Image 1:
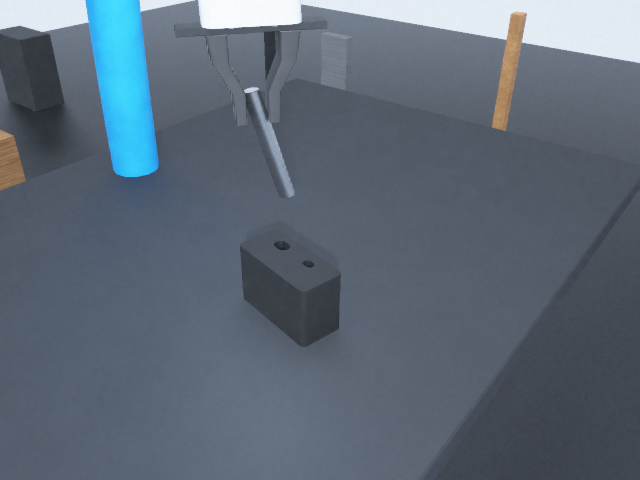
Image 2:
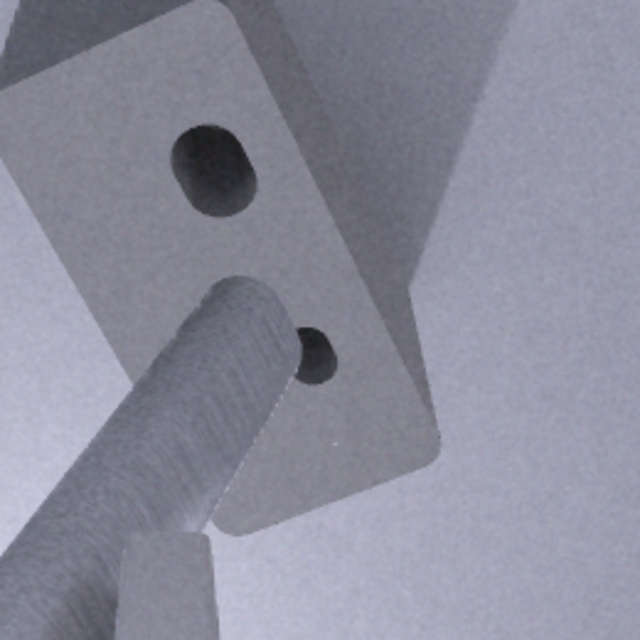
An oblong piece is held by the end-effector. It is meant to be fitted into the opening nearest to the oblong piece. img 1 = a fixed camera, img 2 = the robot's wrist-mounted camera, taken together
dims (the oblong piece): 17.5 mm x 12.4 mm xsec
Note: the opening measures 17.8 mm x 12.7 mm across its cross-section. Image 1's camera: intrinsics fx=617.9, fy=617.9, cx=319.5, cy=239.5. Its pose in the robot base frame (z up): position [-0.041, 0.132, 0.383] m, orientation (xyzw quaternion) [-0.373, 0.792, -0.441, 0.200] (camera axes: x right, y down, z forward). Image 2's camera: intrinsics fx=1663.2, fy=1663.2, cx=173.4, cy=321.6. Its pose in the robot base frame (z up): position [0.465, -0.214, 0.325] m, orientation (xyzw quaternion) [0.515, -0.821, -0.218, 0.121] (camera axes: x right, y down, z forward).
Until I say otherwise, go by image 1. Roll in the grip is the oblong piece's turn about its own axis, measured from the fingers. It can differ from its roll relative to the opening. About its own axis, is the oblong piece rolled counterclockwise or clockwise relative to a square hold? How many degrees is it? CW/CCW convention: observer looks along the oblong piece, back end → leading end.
counterclockwise, 29°
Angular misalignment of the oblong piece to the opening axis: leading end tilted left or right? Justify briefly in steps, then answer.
Leading end at (287, 195)
50 mm back along its center line: (269, 145)
If it were straight, that would be at (286, 144)
The difference has a component of 16.6 px left
At about 1.15 px/mm, that's 16.6 / 1.15 = 14.4 mm
Its back end leans asin(14.4 / 50) = 17° that way, so its leading end points right
Answer: right
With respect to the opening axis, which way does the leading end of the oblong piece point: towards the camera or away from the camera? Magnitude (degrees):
towards, 3°
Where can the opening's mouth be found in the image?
(282, 245)
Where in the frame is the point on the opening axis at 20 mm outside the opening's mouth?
(281, 227)
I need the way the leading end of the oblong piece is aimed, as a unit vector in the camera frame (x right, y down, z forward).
[0.28, 0.83, 0.49]
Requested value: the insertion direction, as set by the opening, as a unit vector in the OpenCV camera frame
[-0.01, 0.85, 0.53]
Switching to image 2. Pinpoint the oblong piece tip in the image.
(252, 330)
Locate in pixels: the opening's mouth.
(213, 171)
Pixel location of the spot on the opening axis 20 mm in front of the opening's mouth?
(213, 222)
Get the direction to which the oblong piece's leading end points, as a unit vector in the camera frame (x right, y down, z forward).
[0.30, -0.38, 0.88]
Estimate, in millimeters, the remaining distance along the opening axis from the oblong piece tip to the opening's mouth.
54.2 mm
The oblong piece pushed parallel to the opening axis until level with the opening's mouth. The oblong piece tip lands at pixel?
(247, 176)
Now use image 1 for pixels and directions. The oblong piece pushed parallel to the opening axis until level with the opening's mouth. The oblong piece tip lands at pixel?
(288, 245)
